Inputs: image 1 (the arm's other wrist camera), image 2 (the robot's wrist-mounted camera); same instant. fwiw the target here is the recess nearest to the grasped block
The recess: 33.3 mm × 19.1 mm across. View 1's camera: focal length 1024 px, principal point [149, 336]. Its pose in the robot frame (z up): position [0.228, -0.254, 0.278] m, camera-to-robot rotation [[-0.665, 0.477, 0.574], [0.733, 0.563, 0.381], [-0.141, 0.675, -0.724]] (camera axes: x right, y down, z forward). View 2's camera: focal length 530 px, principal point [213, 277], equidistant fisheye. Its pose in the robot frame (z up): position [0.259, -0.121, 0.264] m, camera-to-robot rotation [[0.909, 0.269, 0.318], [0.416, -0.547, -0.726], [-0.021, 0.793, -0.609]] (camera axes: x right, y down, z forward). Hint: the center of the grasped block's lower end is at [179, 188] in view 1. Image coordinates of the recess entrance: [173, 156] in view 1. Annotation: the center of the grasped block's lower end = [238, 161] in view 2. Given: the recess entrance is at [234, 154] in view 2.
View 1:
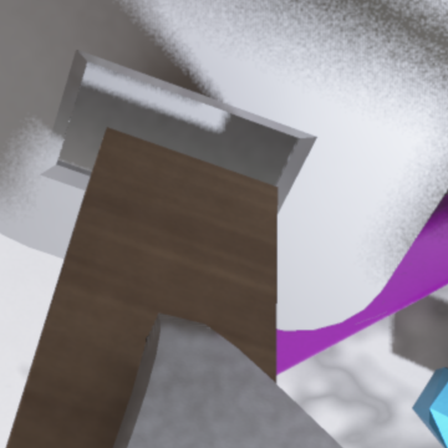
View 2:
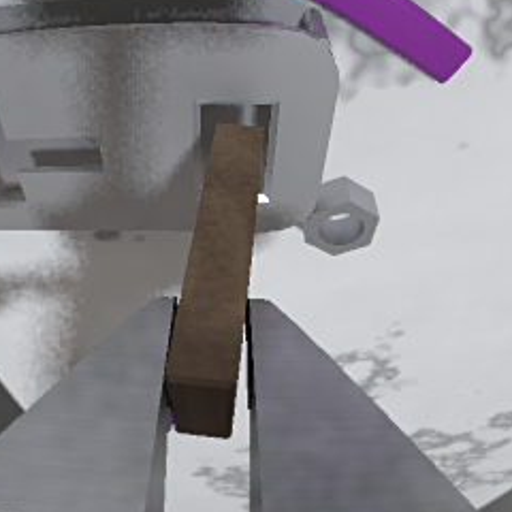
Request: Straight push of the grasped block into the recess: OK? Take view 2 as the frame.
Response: No. Tilt the grasped block's tail end 6.1° right, pivoting on its tip. Then slide it straight in.
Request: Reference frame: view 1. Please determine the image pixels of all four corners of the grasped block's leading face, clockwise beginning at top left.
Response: [112, 131], [269, 187], [243, 242], [92, 190]
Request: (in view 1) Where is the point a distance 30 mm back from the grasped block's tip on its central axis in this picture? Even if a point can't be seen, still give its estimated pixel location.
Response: [161, 304]
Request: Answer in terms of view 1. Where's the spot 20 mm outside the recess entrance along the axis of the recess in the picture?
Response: [155, 235]
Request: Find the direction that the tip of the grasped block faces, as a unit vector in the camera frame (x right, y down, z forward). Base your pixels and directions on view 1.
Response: [0.10, -0.60, 0.79]
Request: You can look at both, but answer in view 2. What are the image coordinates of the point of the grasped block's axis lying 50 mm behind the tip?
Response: [216, 311]
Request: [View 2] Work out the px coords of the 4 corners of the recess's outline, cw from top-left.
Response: [199, 105], [272, 107], [263, 197], [201, 195]
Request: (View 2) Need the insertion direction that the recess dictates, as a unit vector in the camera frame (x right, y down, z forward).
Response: [0.02, -0.79, 0.61]
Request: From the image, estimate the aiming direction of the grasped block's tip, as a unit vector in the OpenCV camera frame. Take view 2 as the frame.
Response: [0.13, -0.78, 0.61]
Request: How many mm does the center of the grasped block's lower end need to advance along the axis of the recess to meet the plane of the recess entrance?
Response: 6 mm
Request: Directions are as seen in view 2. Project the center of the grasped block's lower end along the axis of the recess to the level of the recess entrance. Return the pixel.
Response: [238, 148]
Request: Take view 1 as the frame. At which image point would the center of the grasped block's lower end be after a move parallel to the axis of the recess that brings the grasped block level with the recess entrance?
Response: [184, 167]
